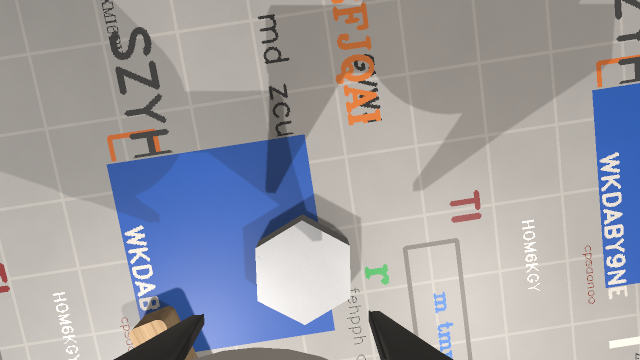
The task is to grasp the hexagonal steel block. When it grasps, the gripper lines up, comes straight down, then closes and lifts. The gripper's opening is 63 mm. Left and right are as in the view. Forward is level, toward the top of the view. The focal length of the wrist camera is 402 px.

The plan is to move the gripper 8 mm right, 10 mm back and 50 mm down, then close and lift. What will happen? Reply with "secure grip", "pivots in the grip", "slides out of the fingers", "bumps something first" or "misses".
secure grip

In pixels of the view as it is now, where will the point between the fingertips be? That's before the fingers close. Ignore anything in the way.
[307, 290]

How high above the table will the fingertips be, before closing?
6 mm
